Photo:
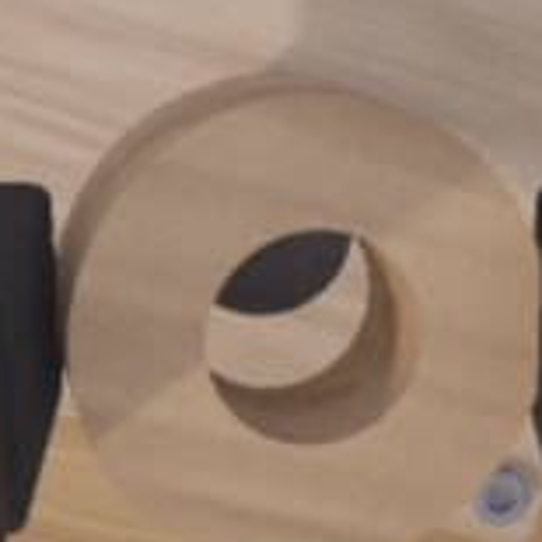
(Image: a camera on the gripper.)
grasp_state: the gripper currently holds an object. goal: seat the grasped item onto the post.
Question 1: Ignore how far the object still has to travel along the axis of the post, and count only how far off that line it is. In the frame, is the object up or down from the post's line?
It's down from the line in the frame.
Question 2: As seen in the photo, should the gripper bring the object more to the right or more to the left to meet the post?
It should bring it more to the left.
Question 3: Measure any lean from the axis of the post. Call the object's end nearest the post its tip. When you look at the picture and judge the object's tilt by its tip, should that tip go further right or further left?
The tip should go further right.
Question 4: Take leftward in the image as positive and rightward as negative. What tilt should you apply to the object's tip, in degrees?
-12°
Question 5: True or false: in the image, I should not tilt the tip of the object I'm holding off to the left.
True
